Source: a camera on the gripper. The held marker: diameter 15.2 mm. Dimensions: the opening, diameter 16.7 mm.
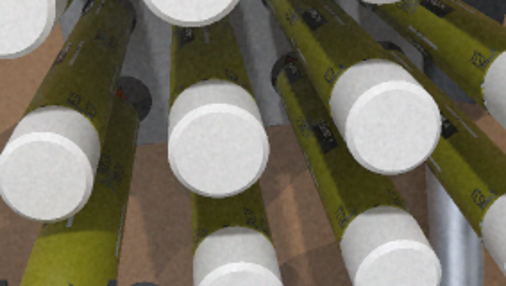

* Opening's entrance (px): (125, 101)
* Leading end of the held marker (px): (119, 88)
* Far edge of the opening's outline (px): (119, 125)
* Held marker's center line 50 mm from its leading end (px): (103, 147)
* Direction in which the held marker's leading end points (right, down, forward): [0.00, -0.50, 0.86]
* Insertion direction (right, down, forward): [0.00, -0.51, 0.86]
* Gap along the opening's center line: 10 mm
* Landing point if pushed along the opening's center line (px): (121, 79)
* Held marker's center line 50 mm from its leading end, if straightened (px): (104, 149)
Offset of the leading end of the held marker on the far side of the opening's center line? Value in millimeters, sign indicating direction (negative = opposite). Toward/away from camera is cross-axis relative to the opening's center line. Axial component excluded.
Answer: -7
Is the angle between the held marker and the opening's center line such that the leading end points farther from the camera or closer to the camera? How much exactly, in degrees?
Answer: 0°
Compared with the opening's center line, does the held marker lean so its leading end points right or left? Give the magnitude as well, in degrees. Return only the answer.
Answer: 0°
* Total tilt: 1°
